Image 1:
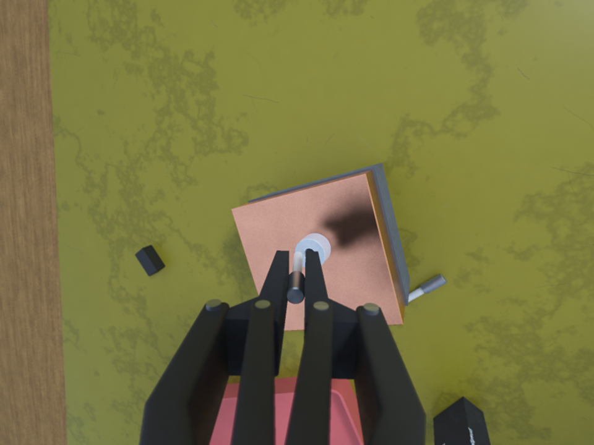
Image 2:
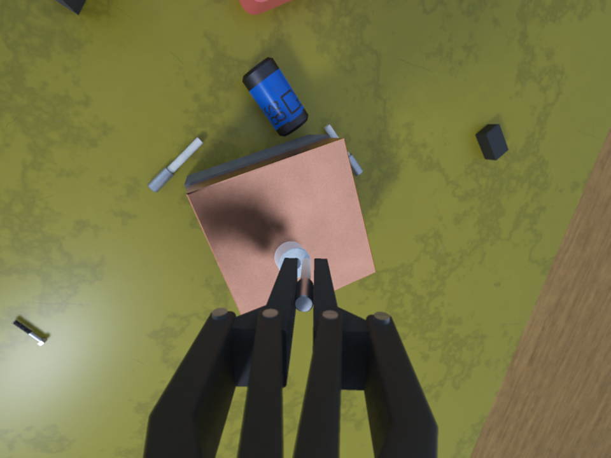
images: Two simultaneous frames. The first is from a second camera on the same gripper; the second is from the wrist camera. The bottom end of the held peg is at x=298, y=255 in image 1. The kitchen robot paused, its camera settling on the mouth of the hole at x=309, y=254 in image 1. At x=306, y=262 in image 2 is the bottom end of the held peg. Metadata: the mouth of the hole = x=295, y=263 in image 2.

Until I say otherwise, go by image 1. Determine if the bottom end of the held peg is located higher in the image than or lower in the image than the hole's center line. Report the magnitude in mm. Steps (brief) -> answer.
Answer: Tip at x=298, y=255, hole at x=309, y=254
Gap along the axis ≈ 1.9 mm
Pushed straight in, it lands at x=299, y=254
Its miss has a component of 1.4 px down in the image
Scale that way ≈ 1.71 px/mm
Offset = 1.4 / 1.71 = 0.8 mm
Final answer: 0.8 mm lower
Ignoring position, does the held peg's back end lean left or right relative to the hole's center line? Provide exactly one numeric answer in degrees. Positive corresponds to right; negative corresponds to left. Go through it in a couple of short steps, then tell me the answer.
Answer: Tip at x=298, y=255
30 mm back along its center line: x=296, y=280
If it were straight, that would be at x=274, y=277
The difference has a component of 20.6 px right
At about 2.05 px/mm, that's 20.6 / 2.05 = 10.0 mm
Its back end leans asin(10.0 / 30) = 19° that way, so its tip points left
Final answer: 19
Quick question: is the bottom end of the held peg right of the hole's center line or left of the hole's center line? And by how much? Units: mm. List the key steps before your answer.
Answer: Tip at x=298, y=255, hole at x=309, y=254
Gap along the axis ≈ 1.9 mm
Pushed straight in, it lands at x=299, y=254
Its miss has a component of 10.2 px left
Scale that way ≈ 1.73 px/mm
Offset = 10.2 / 1.73 = 5.9 mm
Final answer: 5.9 mm left
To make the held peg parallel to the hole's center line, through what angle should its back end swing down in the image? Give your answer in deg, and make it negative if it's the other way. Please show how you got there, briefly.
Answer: Tip at x=298, y=255
30 mm back along its center line: x=296, y=280
If it were straight, that would be at x=274, y=277
The difference has a component of 1.1 px down in the image
At about 2.02 px/mm, that's 1.1 / 2.02 = 0.5 mm
Its back end leans asin(0.5 / 30) = 1° that way, so its tip points up in the image
Final answer: -1
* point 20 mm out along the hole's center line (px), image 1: x=296, y=268
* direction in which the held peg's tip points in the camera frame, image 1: [0.03, -0.27, 0.96]
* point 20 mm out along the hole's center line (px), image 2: x=306, y=279
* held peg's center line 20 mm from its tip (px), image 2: x=305, y=278
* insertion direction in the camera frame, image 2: [-0.30, -0.28, 0.91]
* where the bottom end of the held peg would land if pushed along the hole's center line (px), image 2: x=305, y=260
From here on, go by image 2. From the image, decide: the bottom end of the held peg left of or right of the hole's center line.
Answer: right
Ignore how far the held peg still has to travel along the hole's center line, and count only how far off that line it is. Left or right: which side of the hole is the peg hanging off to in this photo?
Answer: right
